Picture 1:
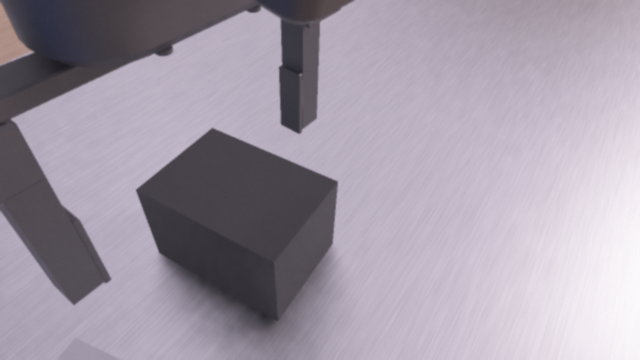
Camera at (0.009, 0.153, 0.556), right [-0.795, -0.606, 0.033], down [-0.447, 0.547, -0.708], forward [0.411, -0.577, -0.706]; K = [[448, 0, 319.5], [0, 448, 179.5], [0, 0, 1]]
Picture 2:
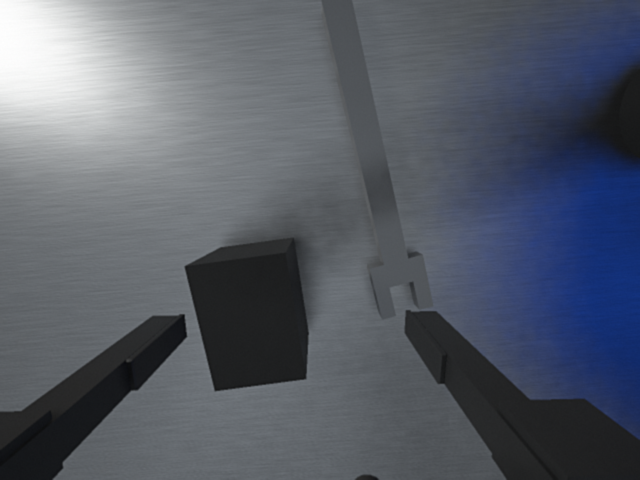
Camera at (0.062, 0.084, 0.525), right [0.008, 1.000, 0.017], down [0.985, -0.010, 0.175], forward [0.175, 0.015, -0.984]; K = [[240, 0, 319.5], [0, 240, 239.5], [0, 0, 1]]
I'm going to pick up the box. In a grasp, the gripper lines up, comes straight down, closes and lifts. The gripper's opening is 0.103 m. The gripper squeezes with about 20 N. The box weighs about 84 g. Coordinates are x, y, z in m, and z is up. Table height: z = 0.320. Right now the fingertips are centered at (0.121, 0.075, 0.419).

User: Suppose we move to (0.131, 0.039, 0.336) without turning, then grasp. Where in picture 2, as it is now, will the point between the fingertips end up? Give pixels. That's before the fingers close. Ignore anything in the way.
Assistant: (261, 282)

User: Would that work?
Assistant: Yes
